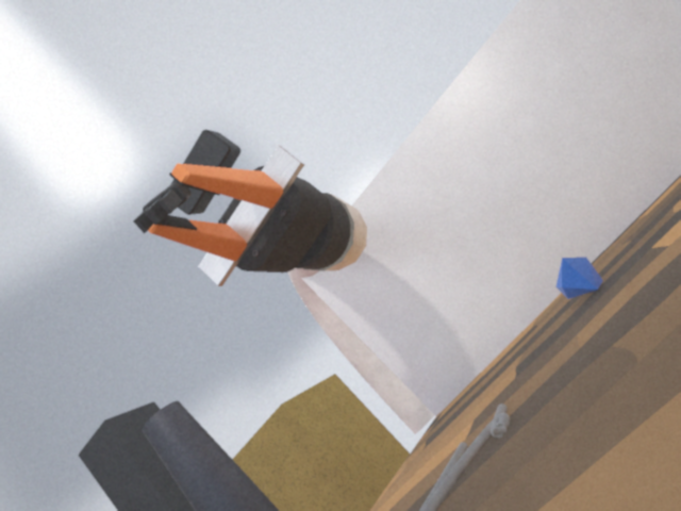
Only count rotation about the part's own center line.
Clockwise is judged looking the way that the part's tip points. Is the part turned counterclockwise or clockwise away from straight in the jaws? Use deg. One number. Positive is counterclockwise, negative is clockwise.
19
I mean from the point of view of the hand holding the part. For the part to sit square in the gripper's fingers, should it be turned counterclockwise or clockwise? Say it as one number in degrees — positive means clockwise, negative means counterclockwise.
19
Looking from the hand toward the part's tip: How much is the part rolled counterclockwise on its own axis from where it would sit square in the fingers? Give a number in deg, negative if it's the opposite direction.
19
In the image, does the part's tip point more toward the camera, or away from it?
Toward
